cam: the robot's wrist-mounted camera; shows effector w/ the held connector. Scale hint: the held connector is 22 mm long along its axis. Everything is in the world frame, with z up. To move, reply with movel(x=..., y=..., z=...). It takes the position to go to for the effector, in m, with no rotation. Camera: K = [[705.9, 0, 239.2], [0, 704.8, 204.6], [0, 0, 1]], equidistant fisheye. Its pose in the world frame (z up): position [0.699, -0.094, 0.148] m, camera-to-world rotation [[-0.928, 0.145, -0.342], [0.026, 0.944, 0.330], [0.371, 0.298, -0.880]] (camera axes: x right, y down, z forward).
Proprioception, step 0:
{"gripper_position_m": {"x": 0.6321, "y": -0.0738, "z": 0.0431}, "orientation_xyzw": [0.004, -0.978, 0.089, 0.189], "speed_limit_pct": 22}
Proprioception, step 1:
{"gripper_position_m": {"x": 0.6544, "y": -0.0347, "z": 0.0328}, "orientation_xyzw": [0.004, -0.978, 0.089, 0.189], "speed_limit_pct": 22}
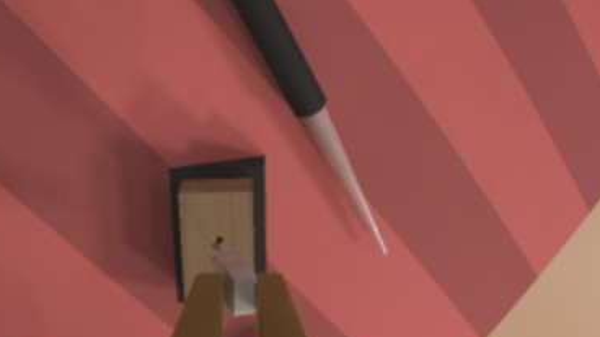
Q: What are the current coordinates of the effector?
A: {"x": 0.6544, "y": -0.0347, "z": 0.0328}

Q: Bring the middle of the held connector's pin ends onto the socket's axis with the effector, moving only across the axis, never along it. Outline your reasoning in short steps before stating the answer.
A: Now at {"x": 0.6544, "y": -0.0347, "z": 0.0328}
Move by {"x": -0.0009, "y": 0.0000, "z": 0.0003}
x: 0.6544 - 0.0009 = 0.6535
y: -0.0347 + 0.0000 = -0.0347
z: 0.0328 + 0.0003 = 0.0331
Answer: movel(x=0.6535, y=-0.0347, z=0.0331)

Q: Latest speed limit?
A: 22%
